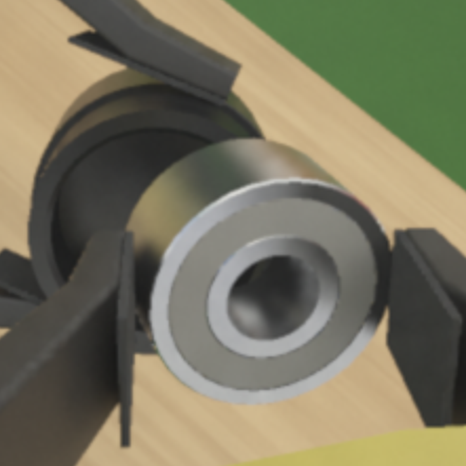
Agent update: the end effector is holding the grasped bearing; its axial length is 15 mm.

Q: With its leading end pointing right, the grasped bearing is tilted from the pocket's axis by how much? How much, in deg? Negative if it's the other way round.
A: -14
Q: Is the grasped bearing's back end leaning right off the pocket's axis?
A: yes
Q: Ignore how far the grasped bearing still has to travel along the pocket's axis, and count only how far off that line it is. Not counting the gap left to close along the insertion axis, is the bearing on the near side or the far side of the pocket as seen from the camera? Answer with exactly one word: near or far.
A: near
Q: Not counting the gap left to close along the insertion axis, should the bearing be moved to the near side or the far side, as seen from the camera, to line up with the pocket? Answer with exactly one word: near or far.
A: far
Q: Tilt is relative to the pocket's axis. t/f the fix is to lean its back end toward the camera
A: true
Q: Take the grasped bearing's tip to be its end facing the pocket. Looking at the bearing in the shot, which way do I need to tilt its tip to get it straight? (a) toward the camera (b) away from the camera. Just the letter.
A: b
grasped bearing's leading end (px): [234, 248]
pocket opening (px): [154, 237]
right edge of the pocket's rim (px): [262, 226]
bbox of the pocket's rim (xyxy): [50, 134, 262, 334]
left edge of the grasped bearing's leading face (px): [121, 272]
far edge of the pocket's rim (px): [165, 334]
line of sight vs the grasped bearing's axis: 32°
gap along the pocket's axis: 13.3 mm
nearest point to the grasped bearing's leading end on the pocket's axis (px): [154, 264]
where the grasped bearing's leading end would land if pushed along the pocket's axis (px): [228, 222]
